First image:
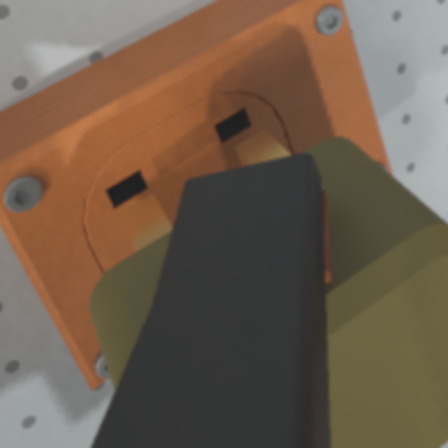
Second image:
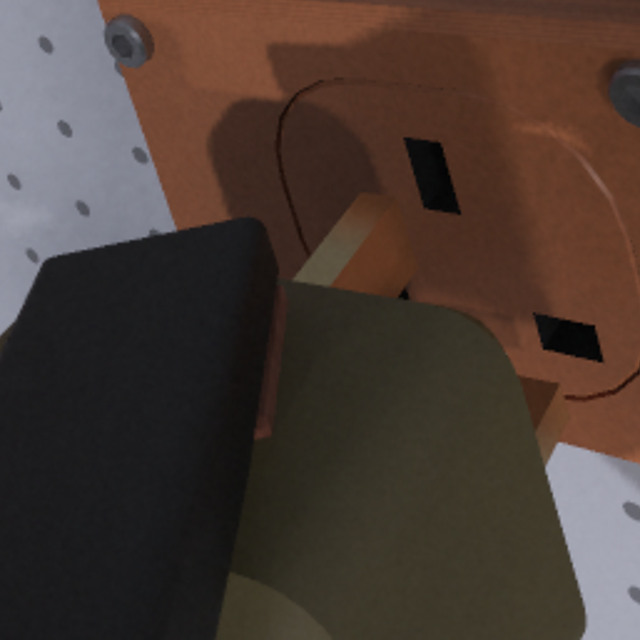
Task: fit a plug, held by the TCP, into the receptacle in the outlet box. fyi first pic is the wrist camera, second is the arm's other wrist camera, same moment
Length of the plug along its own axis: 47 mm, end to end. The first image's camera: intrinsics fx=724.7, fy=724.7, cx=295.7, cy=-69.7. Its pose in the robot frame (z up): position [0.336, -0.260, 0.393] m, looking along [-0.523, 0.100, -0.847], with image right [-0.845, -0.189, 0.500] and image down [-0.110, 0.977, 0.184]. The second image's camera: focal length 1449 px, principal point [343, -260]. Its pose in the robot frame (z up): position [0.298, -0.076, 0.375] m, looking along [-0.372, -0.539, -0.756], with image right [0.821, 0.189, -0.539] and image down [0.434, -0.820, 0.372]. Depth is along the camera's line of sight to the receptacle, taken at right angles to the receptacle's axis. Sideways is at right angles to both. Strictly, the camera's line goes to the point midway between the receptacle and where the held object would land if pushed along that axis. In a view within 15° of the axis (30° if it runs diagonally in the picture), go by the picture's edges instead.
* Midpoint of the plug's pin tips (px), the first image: [214, 218]
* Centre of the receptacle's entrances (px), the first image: [198, 195]
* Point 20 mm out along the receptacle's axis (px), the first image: [245, 255]
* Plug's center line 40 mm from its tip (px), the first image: [323, 383]
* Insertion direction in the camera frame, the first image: [-0.50, -0.18, 0.85]
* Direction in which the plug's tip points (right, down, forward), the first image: [-0.46, -0.20, 0.87]
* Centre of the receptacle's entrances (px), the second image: [450, 239]
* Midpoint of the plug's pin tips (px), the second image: [411, 291]
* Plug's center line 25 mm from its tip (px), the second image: [273, 494]
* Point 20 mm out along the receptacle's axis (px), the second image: [343, 379]
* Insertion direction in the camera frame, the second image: [0.54, -0.37, 0.76]
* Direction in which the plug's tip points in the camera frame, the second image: [0.50, -0.38, 0.78]
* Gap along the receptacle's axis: 7.9 mm
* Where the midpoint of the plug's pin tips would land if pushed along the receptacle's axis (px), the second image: [451, 239]
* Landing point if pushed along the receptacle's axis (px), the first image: [197, 196]
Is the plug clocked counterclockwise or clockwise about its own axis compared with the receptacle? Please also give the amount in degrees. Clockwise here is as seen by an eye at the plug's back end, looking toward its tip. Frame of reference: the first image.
Counterclockwise, 0.1°
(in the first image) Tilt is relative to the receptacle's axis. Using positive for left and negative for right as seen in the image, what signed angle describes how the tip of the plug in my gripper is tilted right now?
-2.8°
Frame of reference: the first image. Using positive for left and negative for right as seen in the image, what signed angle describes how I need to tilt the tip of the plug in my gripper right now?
2.8°
